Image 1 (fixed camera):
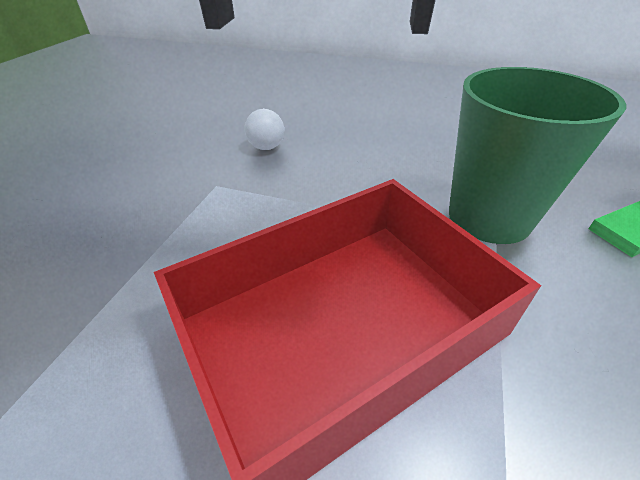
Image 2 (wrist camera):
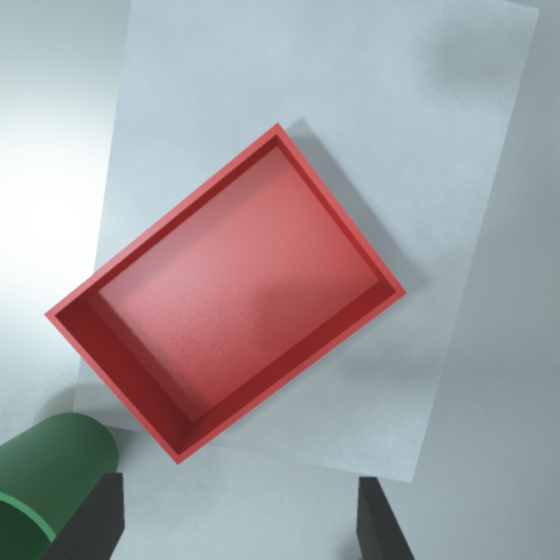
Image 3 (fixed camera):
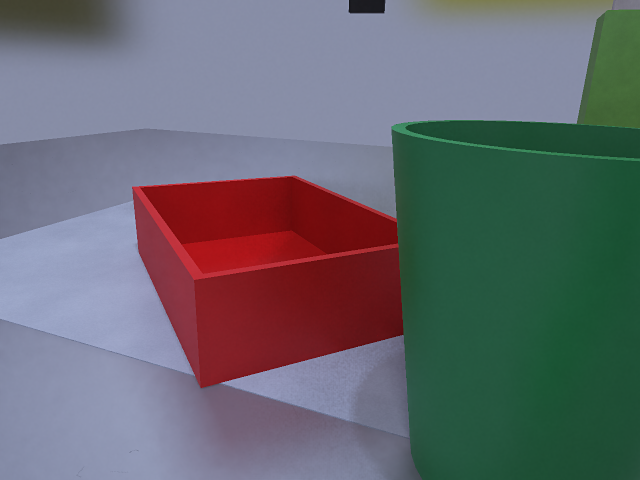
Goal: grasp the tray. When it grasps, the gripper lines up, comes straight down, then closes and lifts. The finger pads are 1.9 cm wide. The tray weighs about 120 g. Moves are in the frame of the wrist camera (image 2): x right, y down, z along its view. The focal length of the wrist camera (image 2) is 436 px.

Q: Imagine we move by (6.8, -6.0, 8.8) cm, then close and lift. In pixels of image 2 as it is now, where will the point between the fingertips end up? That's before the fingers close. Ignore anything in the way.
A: (388, 299)

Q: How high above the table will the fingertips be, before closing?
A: 4.8 cm

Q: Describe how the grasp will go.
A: The fingers miss it, and close on air.

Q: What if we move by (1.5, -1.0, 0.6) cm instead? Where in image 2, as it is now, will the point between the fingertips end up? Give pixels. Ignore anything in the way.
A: (287, 461)

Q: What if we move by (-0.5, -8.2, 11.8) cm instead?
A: (250, 258)

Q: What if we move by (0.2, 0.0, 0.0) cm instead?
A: (246, 503)

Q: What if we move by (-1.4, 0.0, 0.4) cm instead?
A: (199, 496)
